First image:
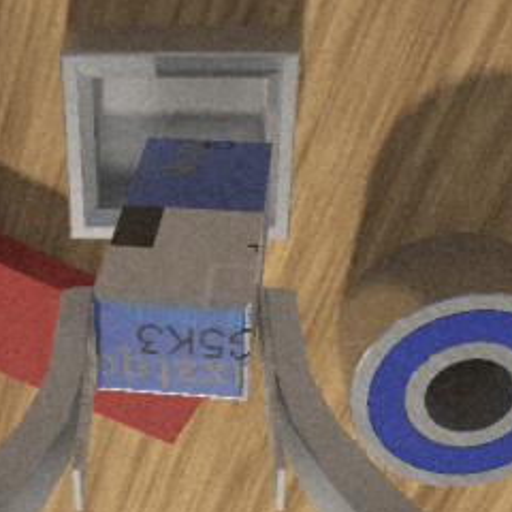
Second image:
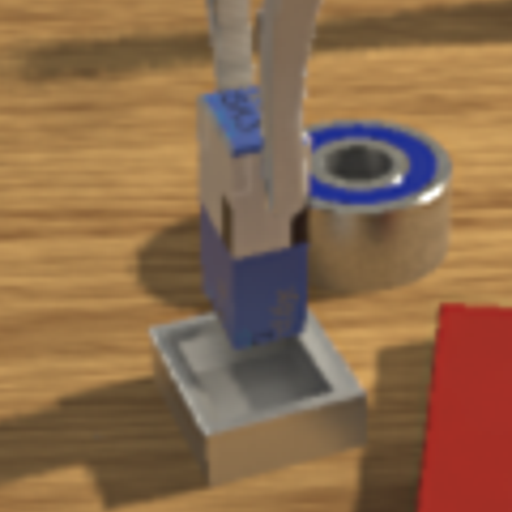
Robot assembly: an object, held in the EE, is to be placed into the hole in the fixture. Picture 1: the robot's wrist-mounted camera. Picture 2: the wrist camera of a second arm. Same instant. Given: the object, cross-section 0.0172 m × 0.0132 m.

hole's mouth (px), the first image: (179, 151)
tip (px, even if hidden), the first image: (210, 180)
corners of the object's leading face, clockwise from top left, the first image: (155, 140), (266, 146), (262, 219), (156, 213)
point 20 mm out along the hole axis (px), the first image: (179, 215)
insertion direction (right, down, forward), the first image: [0.00, -0.54, 0.84]
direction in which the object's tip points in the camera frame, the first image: [0.12, -0.54, 0.83]
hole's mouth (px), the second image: (255, 358)
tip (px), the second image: (253, 314)
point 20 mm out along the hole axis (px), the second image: (249, 265)
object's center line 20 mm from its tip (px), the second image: (253, 226)
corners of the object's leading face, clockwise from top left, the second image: (209, 294), (268, 281), (299, 334), (237, 349)
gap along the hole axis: 6 mm
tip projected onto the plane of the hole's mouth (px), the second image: (255, 343)
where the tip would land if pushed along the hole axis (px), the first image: (209, 161)
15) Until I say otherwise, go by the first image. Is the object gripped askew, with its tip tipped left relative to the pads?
no
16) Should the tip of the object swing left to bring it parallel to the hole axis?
yes
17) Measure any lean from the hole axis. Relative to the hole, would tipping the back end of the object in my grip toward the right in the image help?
Yes
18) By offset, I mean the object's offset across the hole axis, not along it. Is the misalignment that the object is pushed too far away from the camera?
Yes
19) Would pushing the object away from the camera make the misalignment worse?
Yes
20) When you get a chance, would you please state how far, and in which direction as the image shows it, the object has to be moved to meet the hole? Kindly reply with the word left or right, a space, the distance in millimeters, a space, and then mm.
left 4 mm
